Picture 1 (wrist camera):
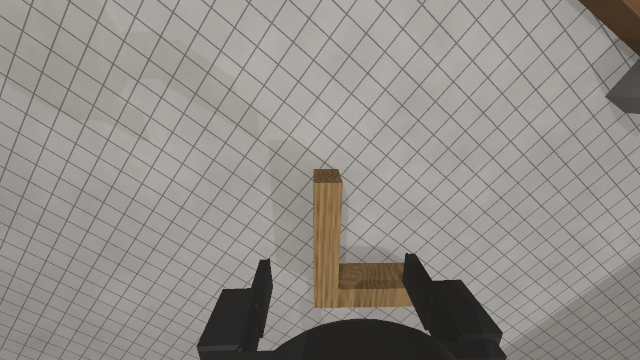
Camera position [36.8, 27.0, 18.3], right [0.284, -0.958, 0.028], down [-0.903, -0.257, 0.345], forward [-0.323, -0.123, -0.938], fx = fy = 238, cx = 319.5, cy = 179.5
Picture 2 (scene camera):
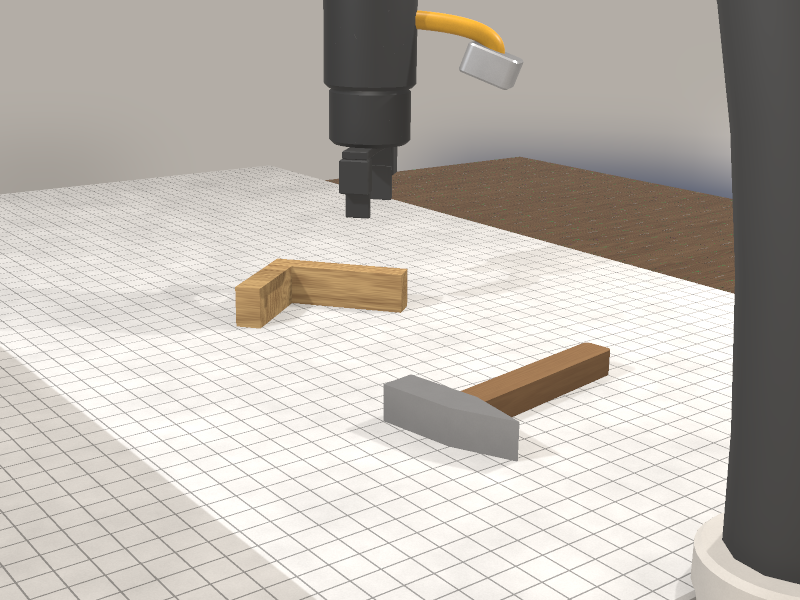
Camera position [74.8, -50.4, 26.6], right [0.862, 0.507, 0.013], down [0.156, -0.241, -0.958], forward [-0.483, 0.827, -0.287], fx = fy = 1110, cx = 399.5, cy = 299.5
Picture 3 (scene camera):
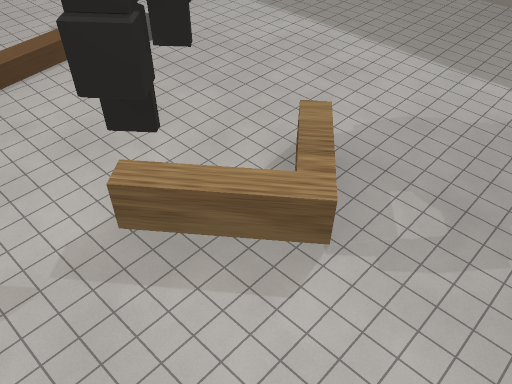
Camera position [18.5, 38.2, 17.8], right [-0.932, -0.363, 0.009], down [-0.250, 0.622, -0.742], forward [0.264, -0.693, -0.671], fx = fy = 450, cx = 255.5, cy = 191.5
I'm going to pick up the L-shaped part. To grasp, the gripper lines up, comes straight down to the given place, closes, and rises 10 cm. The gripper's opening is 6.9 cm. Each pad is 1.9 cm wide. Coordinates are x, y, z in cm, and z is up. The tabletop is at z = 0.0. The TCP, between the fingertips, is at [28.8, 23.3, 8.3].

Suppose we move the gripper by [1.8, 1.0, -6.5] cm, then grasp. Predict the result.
It's held firmly, and lifts cleanly.
